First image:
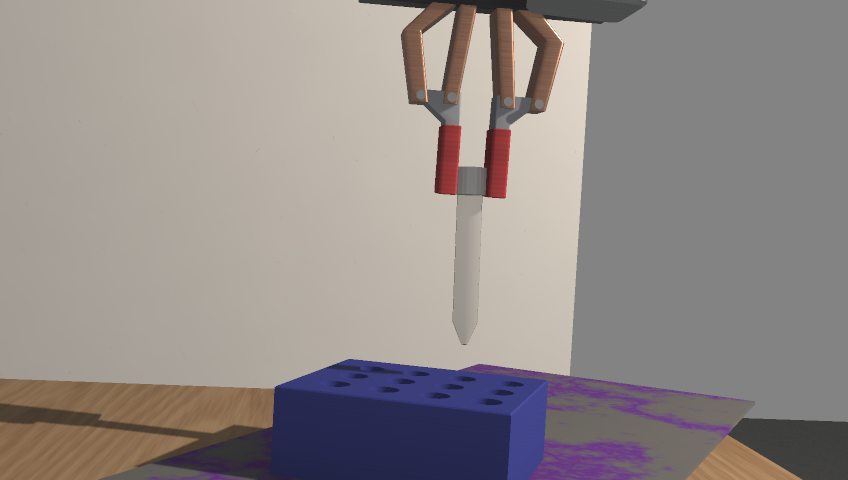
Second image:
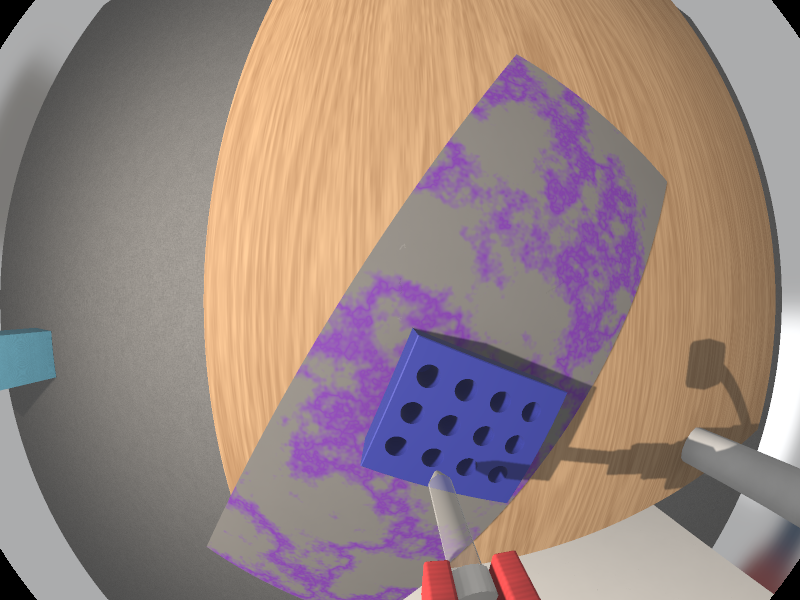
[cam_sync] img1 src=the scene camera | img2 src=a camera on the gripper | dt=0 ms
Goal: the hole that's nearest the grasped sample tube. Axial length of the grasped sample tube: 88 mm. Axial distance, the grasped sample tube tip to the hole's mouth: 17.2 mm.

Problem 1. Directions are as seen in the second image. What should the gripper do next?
It's lined up and straight, so guide it straight in.
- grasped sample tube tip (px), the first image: (464, 344)
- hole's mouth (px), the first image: (462, 378)
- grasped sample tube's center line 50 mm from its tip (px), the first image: (467, 244)
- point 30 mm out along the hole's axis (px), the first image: (465, 318)
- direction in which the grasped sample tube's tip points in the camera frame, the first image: [-0.04, 1.00, 0.01]
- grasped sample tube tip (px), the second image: (436, 472)
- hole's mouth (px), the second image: (432, 457)
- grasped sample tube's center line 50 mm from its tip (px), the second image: (454, 533)
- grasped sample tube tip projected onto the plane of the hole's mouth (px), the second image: (432, 458)
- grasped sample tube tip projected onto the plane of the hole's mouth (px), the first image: (462, 378)
